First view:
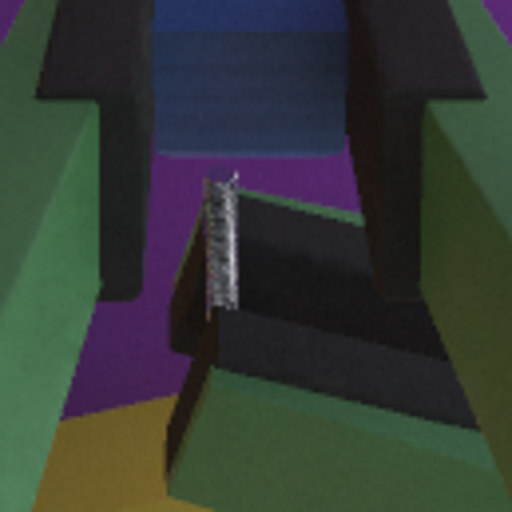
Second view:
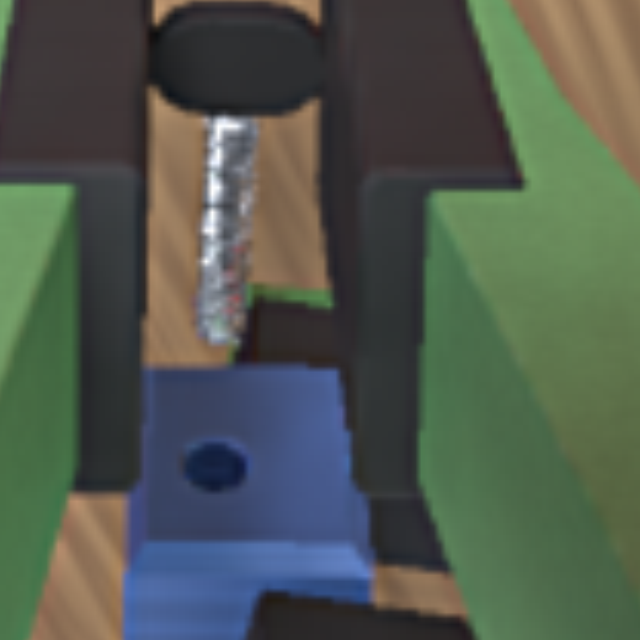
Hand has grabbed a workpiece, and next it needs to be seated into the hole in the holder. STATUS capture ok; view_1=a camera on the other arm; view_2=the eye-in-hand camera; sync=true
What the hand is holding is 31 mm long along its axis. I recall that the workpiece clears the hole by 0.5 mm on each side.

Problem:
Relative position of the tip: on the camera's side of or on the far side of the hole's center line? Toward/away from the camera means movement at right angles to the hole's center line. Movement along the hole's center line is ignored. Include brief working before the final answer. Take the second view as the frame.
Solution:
The second view: tip at (218, 326), hole at (215, 463)
The first view: tip at (220, 174), hole at (257, 104)
Let g be the gap along the axis, d the offset away from the second view's camera, and s the offset to the right in the second view
s ≈ 0.0 mm
In the second view it looks 10.0 mm out along the axis: 0.69 g + 0.73 d = 10.0
In the first view it looks -4.4 mm across the axis (right is positive): -1.0 d + 0.07 s = -4.4
Solving: g = 9.8 mm, d = 4.4 mm
=> Far side
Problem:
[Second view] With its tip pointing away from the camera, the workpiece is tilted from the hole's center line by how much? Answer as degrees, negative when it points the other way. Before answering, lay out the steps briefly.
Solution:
If it were straight, the workpiece would be seen about 46° from end-on
It's seen about 45° from end-on
Its back end leans 46 - 45 = 1° towards the camera, so its tip points away from the camera
=> 1
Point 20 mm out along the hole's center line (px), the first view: (255, 243)
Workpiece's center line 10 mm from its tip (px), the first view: (221, 244)
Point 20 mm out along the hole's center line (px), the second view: (221, 266)
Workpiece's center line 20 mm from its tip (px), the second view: (232, 126)
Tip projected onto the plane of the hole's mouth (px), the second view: (216, 420)
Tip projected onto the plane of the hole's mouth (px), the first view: (220, 104)
